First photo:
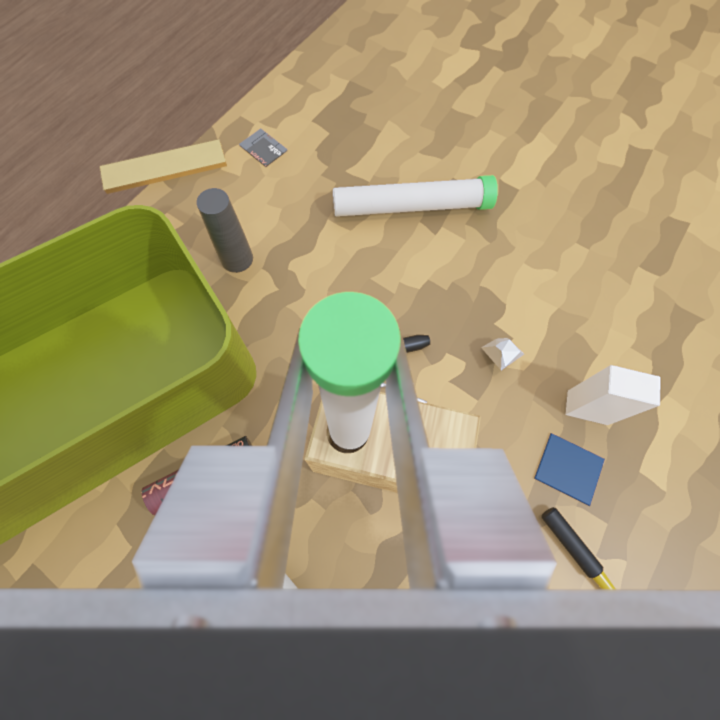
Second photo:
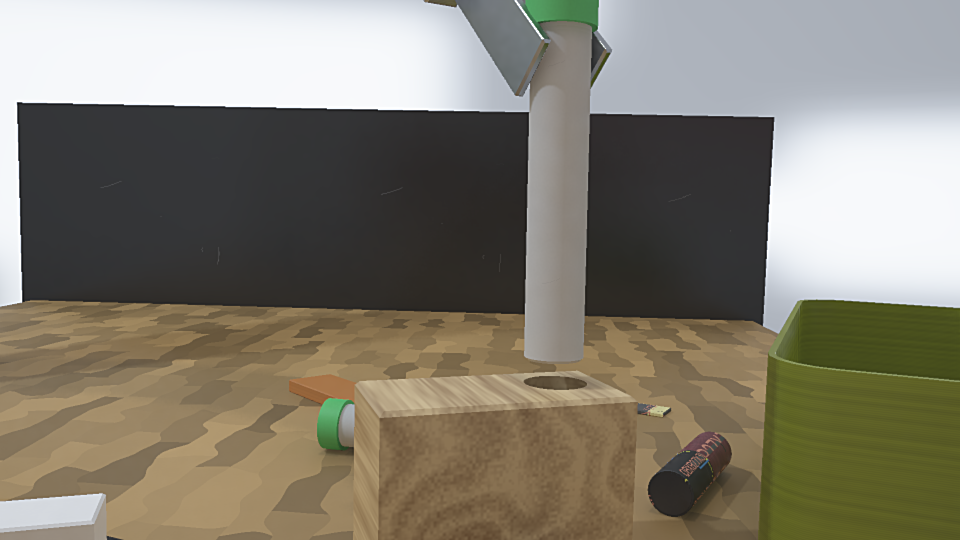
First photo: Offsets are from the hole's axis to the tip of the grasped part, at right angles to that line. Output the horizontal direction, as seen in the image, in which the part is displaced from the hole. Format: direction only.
right
